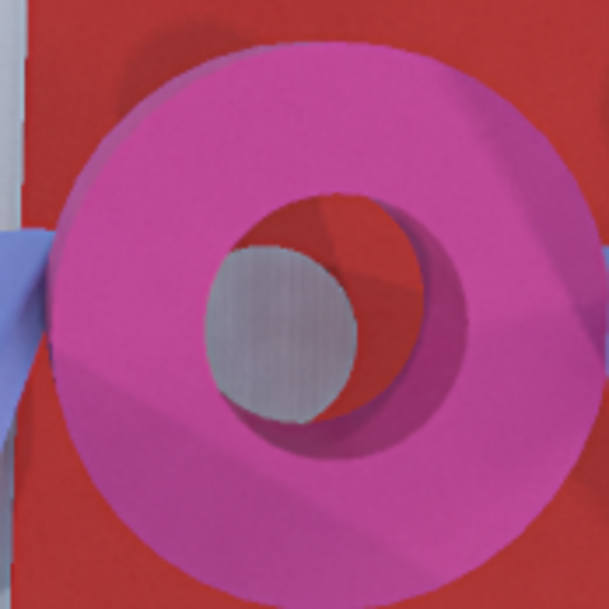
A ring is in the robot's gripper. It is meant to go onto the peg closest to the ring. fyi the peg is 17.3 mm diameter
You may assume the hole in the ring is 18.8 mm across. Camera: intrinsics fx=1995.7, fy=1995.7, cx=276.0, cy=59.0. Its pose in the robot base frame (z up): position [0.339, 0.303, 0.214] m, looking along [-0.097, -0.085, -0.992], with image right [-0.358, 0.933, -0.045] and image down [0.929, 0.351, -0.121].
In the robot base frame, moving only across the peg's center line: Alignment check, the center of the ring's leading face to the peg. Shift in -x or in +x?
+x
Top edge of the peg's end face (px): (264, 246)
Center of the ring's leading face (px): (304, 301)
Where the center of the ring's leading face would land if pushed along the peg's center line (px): (315, 301)
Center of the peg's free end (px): (264, 338)
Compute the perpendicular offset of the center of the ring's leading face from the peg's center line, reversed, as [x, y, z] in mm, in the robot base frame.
[5.0, -3.3, 0.0]
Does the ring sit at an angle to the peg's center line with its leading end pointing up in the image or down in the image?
Up
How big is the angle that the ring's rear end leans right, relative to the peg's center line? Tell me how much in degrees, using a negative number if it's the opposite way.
11.2
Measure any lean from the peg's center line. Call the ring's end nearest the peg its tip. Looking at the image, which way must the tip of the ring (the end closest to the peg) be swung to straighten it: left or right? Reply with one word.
right
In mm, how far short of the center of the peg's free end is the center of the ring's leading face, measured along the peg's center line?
Hard to tell when looking along the axis: roughly 27 to 47 mm. A look from the side would help.
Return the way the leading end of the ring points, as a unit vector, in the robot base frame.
[-0.05, -0.23, -0.97]
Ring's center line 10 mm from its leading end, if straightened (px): (300, 301)
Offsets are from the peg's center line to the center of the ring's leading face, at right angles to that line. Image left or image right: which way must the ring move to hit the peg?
Image left
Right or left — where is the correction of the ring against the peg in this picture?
Left
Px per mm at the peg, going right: 10.6
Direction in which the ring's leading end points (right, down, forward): [-0.15, -0.01, 0.99]
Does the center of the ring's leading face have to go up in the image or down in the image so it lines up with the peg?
Down
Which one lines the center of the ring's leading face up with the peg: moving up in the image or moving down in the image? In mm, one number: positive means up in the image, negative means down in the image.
-3.5
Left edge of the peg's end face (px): (172, 338)
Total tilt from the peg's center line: 13.4°
